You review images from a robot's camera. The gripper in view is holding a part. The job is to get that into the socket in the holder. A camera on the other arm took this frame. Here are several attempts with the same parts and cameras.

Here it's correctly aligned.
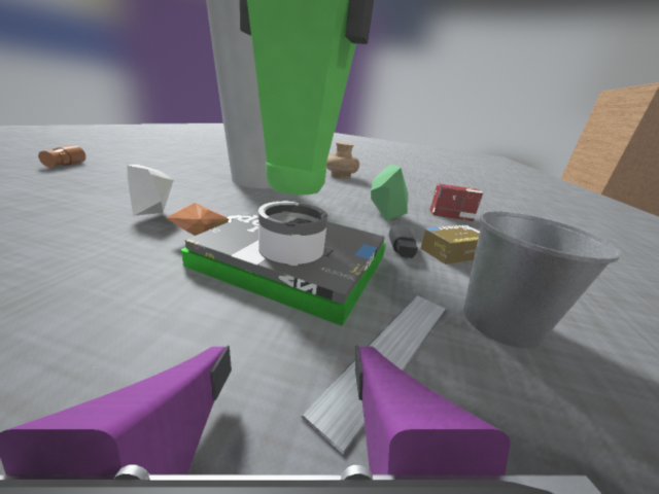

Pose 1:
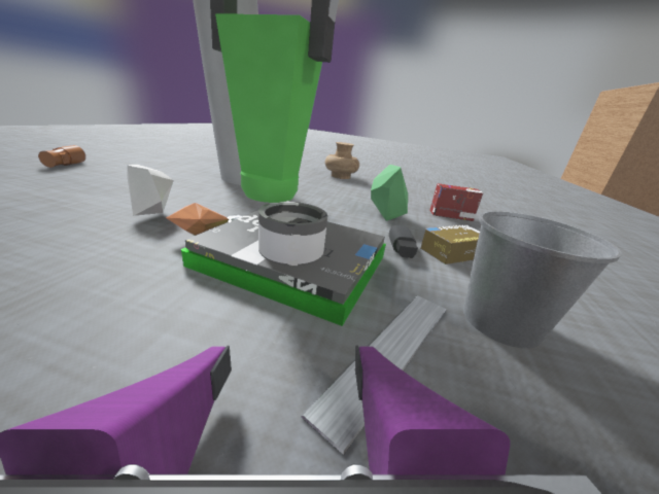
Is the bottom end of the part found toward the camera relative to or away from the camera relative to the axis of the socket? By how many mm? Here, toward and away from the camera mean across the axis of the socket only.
away, 8.2 mm
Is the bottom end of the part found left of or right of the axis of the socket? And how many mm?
left, 13.9 mm

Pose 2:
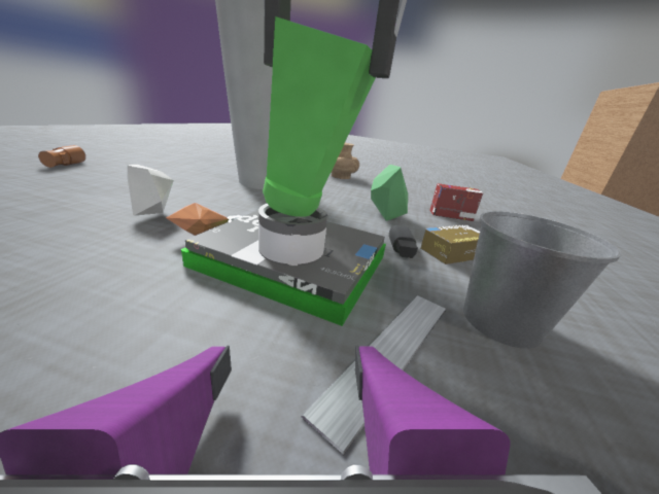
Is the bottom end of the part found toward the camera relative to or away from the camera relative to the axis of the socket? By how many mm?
away, 1.2 mm
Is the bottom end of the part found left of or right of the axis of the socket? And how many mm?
left, 2.6 mm

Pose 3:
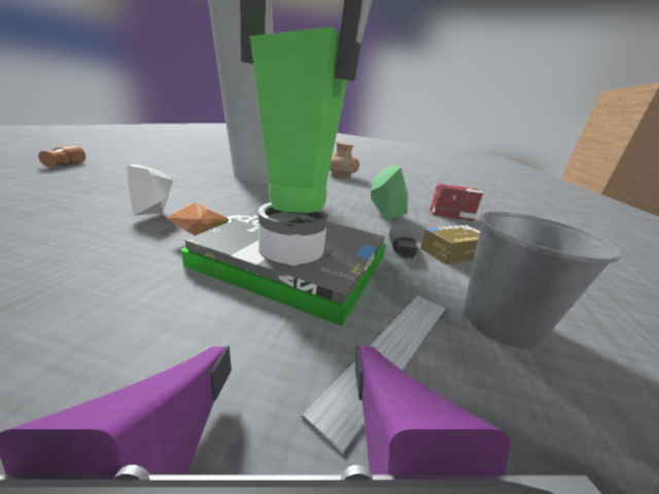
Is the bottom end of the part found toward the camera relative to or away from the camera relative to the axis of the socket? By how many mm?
toward, 0.9 mm
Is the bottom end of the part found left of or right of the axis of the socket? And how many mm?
right, 1.8 mm

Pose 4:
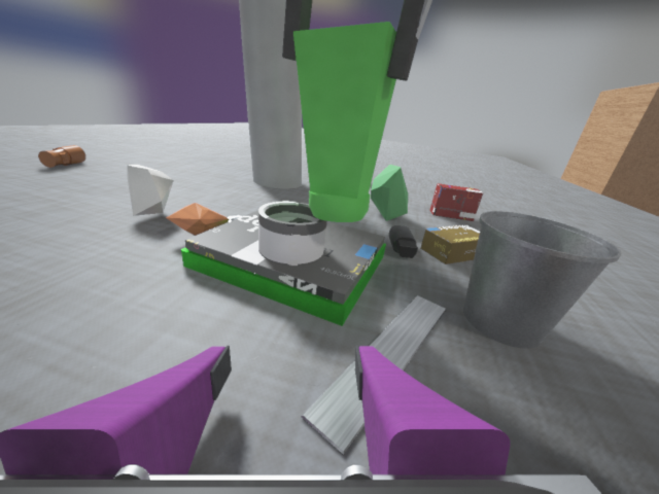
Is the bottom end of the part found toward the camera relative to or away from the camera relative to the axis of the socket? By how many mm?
toward, 9.6 mm
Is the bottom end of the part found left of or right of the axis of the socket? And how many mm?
right, 24.5 mm

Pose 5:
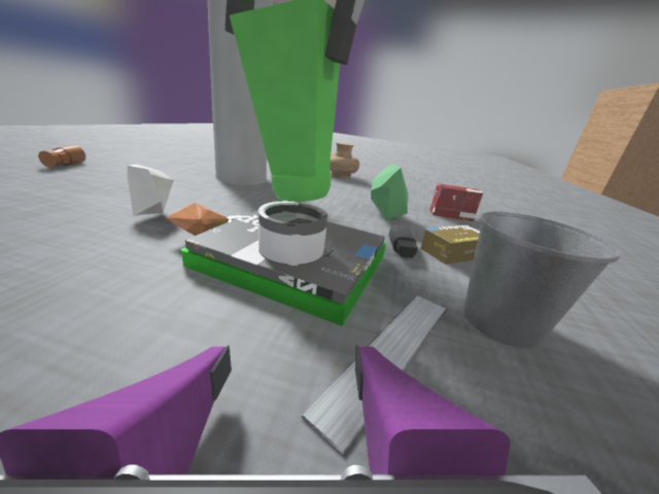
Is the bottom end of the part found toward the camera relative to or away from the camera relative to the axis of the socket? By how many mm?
toward, 1.3 mm
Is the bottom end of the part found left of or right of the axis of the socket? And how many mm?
right, 4.2 mm

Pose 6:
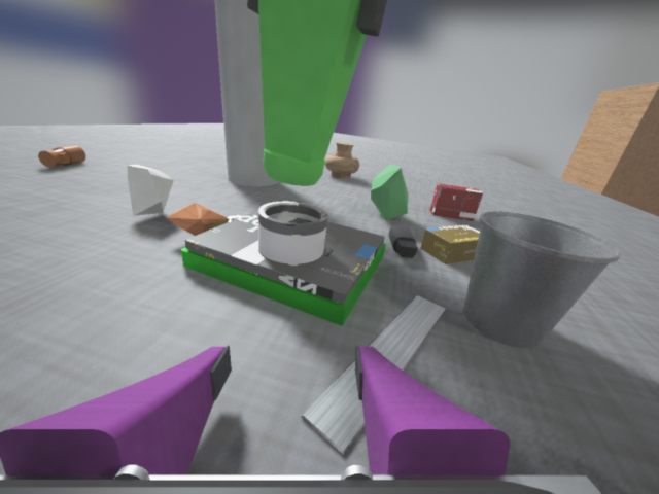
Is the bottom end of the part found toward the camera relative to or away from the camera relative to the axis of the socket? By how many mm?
toward, 0.2 mm
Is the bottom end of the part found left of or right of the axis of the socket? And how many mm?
left, 2.1 mm

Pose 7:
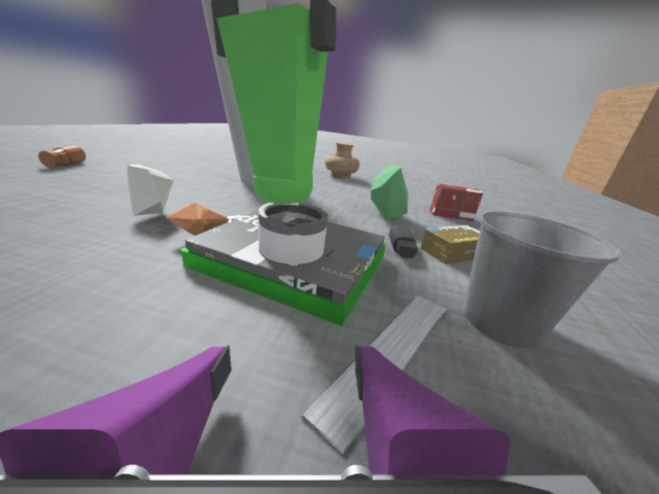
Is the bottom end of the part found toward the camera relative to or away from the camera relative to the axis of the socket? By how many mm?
away, 1.5 mm
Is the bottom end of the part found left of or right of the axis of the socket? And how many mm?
left, 5.5 mm
